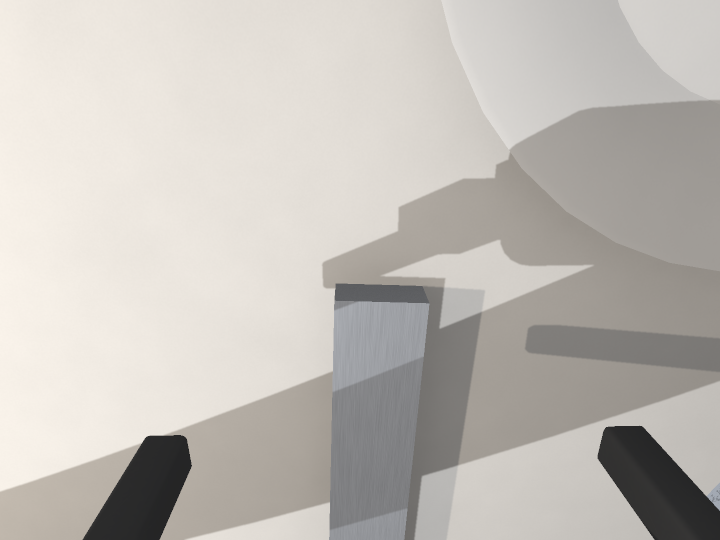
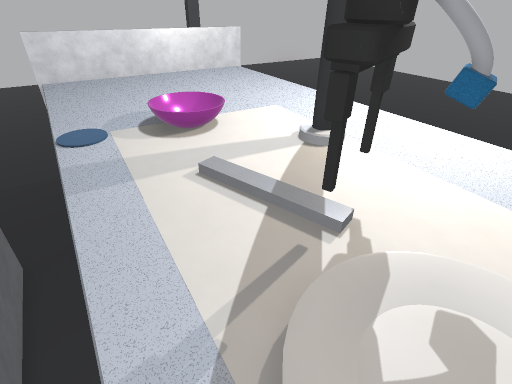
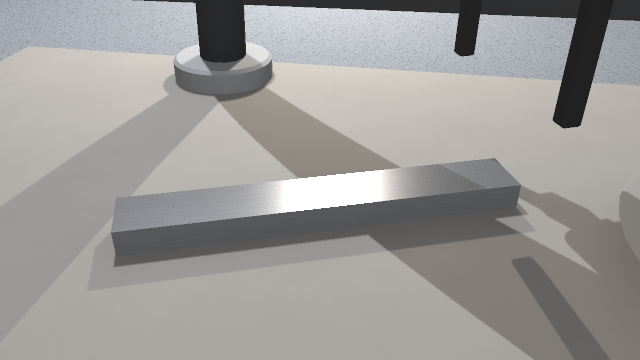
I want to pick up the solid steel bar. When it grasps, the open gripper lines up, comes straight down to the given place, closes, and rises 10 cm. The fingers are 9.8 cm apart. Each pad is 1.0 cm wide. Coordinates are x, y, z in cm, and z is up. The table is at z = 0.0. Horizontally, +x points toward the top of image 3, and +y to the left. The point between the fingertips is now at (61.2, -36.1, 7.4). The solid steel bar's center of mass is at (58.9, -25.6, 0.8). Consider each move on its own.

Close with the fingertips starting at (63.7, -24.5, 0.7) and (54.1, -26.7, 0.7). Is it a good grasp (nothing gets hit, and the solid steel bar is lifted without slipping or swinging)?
Yes.

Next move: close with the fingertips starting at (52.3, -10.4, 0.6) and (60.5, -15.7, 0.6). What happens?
A finger catches its edge, and pushes it aside.

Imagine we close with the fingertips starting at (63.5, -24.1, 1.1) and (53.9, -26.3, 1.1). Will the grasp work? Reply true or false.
true

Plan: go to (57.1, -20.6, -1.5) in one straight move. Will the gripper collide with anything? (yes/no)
yes

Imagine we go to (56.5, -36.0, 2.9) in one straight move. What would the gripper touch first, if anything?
Nothing
